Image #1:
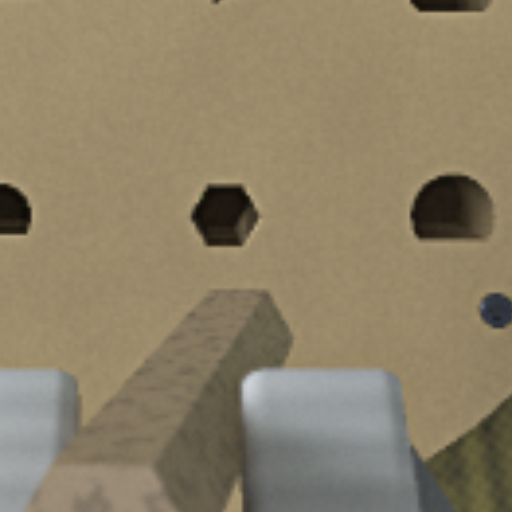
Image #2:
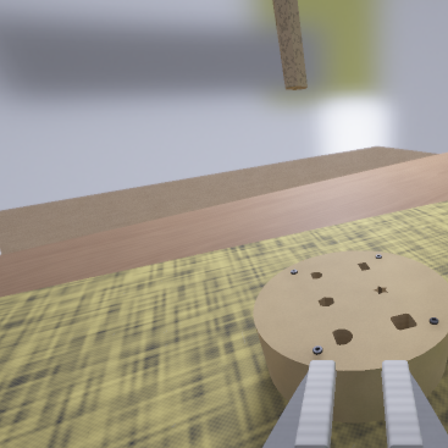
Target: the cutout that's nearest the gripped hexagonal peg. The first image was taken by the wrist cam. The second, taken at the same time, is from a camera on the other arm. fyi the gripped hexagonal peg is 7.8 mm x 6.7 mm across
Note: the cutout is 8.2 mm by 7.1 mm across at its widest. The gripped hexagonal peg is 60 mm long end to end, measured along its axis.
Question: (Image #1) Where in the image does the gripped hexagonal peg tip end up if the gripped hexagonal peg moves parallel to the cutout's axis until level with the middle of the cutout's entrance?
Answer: (207, 231)

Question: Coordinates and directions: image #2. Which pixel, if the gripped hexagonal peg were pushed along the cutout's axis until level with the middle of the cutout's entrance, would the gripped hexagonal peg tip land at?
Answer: (321, 300)

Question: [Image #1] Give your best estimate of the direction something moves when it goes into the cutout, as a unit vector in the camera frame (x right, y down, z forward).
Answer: [0.00, 0.07, 1.00]

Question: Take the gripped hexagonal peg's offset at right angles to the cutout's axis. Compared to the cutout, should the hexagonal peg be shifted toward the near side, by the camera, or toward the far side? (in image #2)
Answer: Toward the near side, 1.8 mm.

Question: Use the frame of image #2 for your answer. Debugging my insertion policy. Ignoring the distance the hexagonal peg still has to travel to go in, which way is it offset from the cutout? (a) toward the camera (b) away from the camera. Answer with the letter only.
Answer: b

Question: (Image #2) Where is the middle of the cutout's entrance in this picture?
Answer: (326, 301)

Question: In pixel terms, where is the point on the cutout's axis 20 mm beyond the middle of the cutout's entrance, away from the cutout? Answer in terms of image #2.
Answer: (322, 265)

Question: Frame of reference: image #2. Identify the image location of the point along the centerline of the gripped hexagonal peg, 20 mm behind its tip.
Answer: (285, 6)

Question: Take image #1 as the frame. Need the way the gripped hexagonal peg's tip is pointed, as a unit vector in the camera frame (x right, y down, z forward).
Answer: [0.13, 0.07, 0.99]

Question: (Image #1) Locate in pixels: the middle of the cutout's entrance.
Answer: (225, 216)

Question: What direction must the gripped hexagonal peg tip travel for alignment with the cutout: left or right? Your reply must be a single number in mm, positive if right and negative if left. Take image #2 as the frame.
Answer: 2.1

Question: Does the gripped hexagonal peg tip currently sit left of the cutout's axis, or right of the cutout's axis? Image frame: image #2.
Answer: left

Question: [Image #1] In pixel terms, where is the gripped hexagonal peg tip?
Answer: (239, 337)

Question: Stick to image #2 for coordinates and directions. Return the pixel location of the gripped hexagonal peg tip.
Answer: (296, 88)

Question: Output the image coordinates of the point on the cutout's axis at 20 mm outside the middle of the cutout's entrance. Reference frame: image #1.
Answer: (232, 231)

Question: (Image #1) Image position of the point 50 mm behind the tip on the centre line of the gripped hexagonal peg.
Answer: (138, 497)

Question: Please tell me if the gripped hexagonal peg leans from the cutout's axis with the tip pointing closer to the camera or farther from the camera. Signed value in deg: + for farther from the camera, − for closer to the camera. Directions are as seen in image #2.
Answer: -7

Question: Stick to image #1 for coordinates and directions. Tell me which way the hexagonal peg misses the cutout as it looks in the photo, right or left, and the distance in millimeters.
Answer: Left, 2.1 millimeters

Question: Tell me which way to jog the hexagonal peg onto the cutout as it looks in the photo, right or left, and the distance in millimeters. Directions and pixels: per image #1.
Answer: Right, 2.1 millimeters
